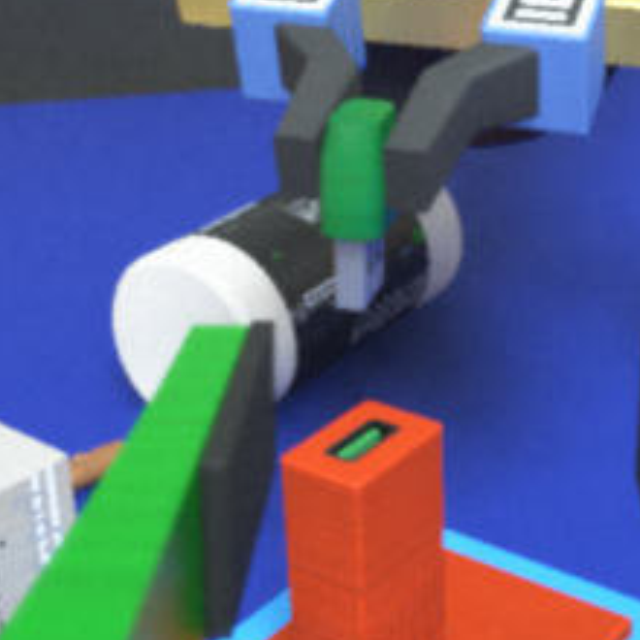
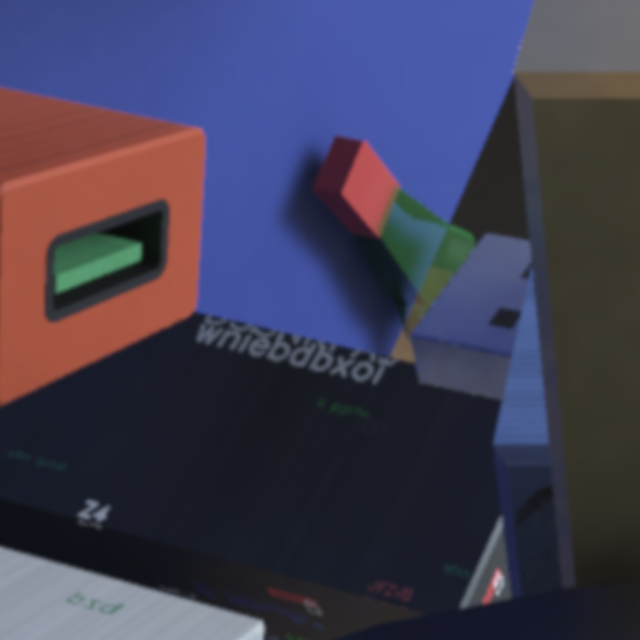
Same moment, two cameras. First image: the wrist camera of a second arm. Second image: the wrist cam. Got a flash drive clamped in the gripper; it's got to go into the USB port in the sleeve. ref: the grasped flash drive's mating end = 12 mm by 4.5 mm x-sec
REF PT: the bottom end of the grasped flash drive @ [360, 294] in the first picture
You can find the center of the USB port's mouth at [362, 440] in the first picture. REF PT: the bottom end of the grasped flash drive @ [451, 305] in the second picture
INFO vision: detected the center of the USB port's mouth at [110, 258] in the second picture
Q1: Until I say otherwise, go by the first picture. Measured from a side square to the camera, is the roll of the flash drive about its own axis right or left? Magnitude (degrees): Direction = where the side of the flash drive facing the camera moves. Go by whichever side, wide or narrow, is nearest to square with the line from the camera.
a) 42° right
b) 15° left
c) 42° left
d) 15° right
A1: b
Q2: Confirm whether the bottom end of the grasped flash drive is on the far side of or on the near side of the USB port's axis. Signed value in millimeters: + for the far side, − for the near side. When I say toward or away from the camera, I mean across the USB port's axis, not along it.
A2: -2.2
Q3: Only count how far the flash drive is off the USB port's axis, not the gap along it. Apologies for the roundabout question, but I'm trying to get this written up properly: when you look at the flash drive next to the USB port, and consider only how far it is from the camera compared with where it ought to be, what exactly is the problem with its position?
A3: It's too close to the camera
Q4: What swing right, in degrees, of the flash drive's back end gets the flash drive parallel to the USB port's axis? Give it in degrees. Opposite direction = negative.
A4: -3
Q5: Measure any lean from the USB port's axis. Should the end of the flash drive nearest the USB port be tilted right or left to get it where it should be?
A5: right
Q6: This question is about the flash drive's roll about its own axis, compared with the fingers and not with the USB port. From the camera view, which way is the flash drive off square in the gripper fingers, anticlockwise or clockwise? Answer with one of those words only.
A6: anticlockwise
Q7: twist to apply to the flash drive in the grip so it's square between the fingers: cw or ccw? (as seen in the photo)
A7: cw
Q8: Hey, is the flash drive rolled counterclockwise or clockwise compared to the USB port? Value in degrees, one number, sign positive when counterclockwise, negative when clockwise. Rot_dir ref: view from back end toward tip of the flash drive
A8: +23
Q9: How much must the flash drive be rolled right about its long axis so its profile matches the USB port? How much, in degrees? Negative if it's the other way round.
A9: -23
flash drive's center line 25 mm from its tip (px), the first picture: [361, 141]
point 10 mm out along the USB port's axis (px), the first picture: [360, 385]
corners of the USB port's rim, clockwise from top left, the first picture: [327, 452], [373, 420], [397, 428], [351, 460]
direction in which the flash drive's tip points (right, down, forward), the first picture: [-0.03, 0.94, 0.35]
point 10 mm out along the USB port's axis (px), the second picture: [228, 285]
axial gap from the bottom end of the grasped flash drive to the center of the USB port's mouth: 27.0 mm
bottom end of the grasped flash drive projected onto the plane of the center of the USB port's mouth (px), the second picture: [122, 231]
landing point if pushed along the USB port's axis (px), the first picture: [366, 446]
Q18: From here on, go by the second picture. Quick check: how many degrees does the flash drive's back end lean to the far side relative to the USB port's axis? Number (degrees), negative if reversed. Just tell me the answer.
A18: -2
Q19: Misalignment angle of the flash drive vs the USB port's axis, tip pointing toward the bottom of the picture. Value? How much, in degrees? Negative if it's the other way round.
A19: +1
